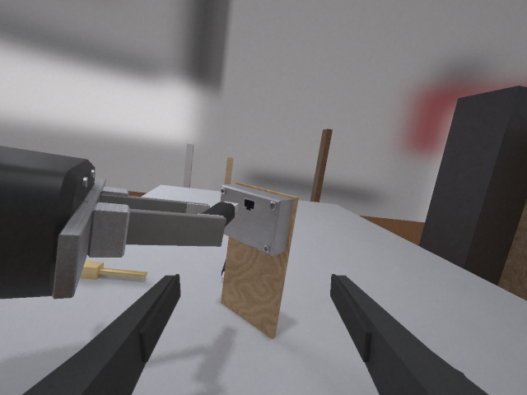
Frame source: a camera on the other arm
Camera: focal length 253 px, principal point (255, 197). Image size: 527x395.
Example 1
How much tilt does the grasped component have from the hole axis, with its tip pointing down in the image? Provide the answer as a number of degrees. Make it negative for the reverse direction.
-13.1
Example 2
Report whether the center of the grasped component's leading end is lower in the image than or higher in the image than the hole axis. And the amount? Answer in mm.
lower, 0.1 mm
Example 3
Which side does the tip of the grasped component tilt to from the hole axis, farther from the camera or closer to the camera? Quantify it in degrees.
farther, 24.4°
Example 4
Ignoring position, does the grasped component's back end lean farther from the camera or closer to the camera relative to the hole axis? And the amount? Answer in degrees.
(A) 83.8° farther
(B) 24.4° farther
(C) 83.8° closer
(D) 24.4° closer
D
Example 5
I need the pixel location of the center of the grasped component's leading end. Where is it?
(231, 205)
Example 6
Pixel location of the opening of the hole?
(249, 204)
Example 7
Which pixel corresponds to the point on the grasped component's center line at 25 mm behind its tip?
(221, 214)
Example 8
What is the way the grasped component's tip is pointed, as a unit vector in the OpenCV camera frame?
[0.24, -0.23, 0.94]
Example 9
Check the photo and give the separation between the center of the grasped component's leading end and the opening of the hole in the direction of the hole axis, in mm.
22.8 mm
